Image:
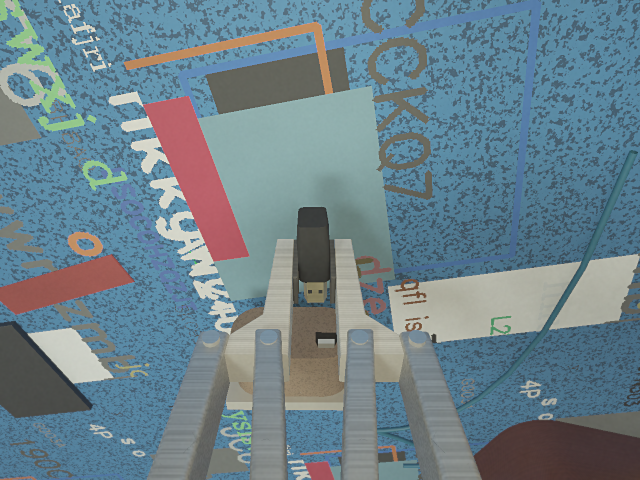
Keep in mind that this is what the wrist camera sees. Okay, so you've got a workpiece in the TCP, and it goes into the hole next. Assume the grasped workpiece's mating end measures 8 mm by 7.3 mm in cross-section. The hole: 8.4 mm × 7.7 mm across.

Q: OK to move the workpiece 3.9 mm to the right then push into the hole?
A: Yes. It's already straight, so go ahead.
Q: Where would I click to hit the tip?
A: (315, 295)
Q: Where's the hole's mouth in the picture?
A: (326, 340)
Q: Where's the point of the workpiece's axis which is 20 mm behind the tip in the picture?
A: (313, 253)
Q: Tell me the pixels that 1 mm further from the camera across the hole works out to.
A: 2.1
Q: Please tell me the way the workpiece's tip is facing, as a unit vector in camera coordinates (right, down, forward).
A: [0.03, 0.76, 0.65]
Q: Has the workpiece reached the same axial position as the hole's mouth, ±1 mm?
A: no
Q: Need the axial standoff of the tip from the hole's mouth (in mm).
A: 24.5 mm
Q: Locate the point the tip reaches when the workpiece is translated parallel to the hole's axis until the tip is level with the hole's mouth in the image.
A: (316, 339)
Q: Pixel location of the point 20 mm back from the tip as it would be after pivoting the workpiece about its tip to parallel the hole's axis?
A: (315, 252)
